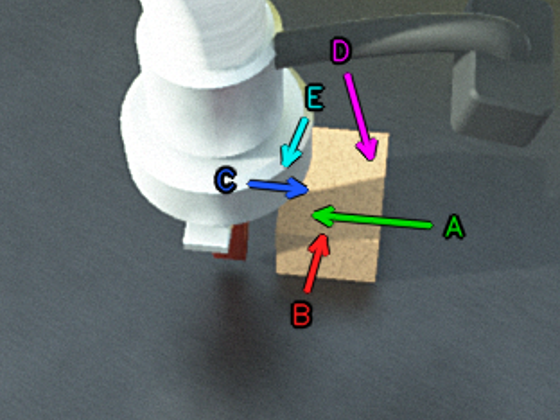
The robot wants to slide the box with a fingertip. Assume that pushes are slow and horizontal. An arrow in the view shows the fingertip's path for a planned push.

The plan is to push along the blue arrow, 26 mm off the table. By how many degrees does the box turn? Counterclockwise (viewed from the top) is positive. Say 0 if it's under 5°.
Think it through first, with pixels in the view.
The push goes from (250, 183) to (304, 189).
In the view, it goes mostly right.
The center of mass is at (332, 203). Projected to the push's height, it's at (332, 195).
The push's line passes through the center of mass.
Pushing right, through the center of mass, slides it with almost no turn.
Answer: 0
